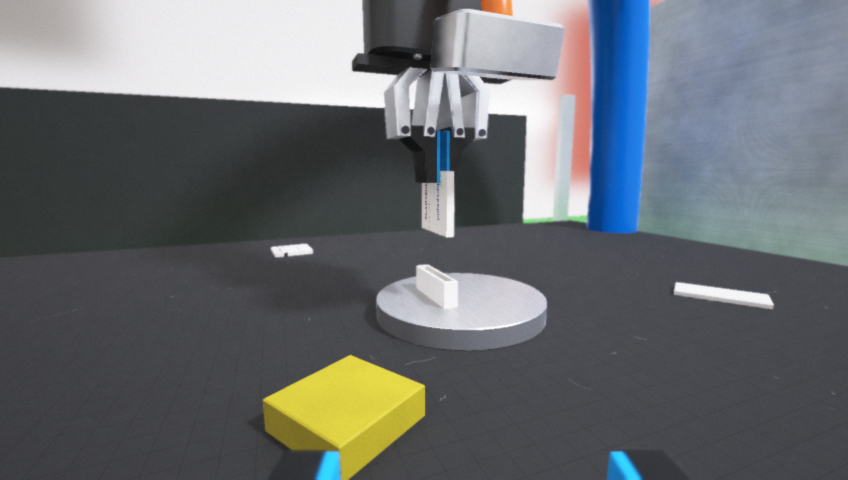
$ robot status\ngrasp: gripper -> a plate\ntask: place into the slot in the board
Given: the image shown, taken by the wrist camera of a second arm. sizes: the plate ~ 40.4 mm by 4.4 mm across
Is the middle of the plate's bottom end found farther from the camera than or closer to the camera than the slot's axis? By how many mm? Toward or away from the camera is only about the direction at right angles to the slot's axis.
Unclear from this view: probably between 6 mm closer and 4 mm farther. A closer look or another angle would help.
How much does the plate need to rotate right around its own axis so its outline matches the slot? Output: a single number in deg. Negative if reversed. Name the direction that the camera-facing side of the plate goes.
2
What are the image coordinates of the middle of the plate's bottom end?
[436, 232]
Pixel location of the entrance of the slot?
[435, 272]
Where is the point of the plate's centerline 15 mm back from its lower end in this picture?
[436, 208]
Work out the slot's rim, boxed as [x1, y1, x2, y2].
[419, 265, 453, 281]
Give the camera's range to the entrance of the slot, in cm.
24.8 cm
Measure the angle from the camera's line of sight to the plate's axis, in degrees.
81
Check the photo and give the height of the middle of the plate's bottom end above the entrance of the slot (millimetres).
26
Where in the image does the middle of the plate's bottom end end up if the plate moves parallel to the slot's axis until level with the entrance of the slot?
[436, 272]
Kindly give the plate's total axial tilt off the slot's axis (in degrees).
0
